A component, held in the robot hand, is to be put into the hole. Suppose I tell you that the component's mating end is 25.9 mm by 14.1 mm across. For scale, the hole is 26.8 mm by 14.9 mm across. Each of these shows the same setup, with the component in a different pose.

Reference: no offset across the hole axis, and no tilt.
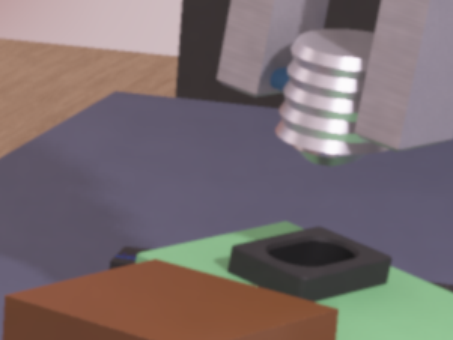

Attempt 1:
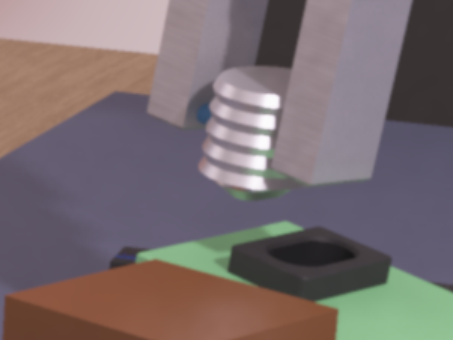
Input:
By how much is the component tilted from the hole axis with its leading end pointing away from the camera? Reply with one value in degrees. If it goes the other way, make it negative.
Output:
0

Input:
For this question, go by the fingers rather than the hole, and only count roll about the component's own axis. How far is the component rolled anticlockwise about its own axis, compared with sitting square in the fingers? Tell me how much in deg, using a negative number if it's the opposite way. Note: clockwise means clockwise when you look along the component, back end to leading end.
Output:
0

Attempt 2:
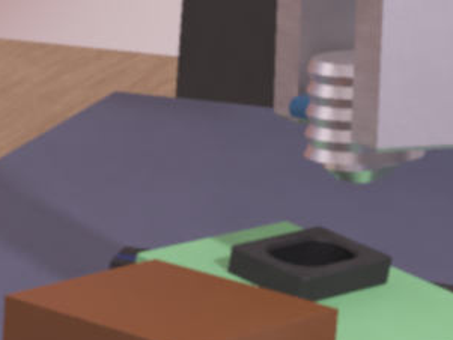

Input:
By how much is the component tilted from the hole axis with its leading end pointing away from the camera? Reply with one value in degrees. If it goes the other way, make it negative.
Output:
-6

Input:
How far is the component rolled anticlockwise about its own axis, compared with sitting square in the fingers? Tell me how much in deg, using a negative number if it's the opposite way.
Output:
+30

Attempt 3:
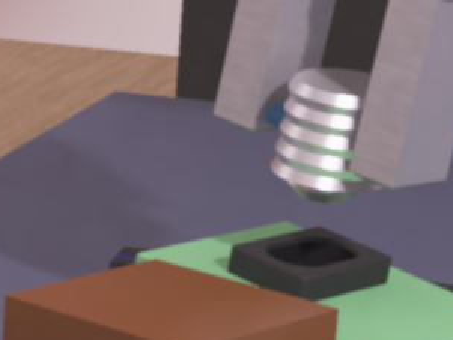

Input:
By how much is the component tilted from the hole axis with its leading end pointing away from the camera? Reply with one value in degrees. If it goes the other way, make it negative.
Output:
-2

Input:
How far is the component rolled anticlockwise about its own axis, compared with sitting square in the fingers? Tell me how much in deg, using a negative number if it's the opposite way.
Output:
0

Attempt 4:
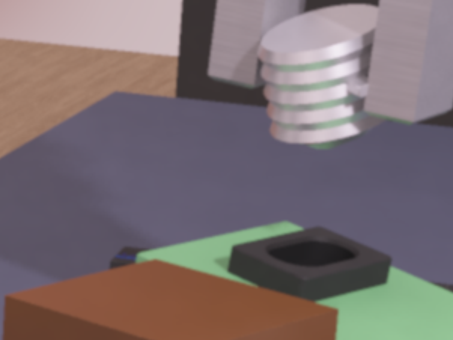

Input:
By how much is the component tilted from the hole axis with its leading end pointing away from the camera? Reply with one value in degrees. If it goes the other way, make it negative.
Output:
+10

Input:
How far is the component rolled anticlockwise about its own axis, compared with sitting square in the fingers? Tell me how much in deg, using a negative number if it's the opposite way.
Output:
-29

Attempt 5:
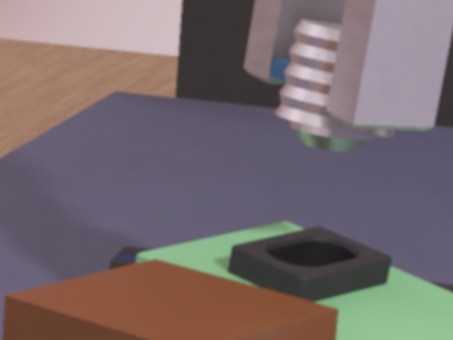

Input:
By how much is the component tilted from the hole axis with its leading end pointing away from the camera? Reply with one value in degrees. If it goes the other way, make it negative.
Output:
-11

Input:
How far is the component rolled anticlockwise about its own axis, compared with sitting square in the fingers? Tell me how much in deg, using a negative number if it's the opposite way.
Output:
+21

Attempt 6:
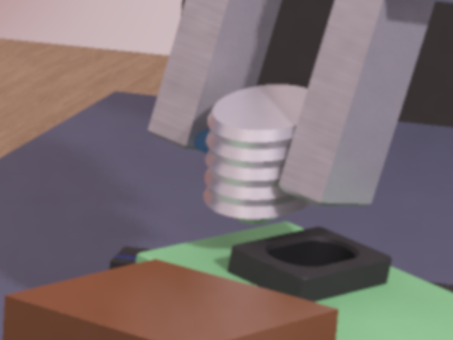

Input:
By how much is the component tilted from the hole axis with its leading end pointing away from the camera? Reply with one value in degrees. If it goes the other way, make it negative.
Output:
+8

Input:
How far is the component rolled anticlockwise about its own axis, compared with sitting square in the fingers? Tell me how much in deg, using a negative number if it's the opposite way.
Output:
0
